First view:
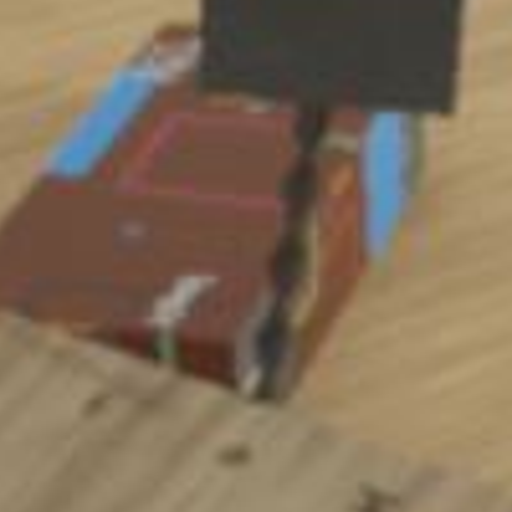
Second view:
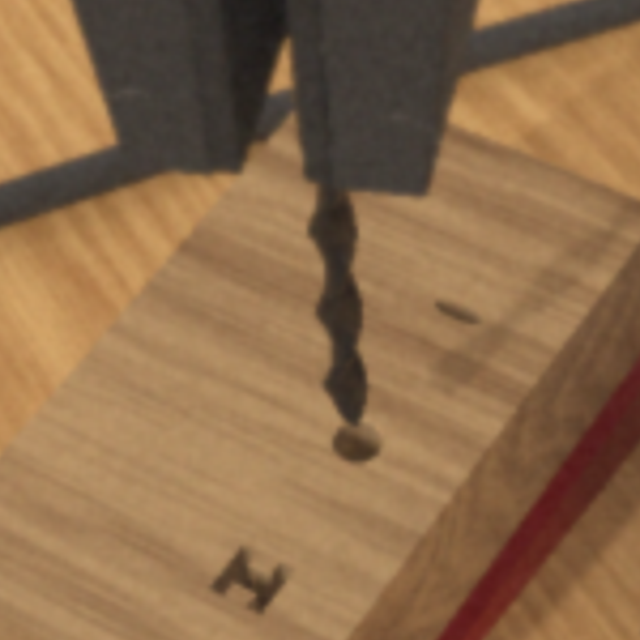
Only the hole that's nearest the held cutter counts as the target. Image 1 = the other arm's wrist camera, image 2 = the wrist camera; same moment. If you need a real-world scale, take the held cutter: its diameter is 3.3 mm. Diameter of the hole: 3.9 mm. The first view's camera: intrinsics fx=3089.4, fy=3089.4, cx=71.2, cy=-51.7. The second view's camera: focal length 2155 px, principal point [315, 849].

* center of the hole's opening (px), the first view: [230, 452]
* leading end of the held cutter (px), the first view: [261, 398]
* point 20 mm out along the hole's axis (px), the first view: [246, 275]
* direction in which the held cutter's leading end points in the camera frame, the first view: [-0.12, 0.89, 0.44]
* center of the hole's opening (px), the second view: [358, 441]
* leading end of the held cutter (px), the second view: [346, 409]
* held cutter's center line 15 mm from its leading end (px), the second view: [335, 276]
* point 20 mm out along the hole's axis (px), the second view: [343, 253]
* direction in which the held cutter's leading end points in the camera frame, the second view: [0.06, 0.40, 0.91]
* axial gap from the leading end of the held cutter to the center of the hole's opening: 6.6 mm
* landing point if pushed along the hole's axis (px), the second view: [351, 466]
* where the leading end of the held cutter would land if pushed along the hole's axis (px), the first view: [256, 455]

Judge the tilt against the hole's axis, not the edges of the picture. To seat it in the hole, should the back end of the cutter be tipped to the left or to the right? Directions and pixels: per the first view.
left

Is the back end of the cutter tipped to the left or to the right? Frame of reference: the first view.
right

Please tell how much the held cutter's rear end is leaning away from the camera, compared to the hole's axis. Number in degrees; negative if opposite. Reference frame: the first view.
1

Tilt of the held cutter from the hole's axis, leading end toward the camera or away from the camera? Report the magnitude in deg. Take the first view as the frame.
toward, 1°

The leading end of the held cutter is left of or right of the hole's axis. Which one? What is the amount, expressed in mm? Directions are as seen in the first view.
right, 2.4 mm

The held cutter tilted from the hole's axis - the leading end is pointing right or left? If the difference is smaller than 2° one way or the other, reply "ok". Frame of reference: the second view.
ok
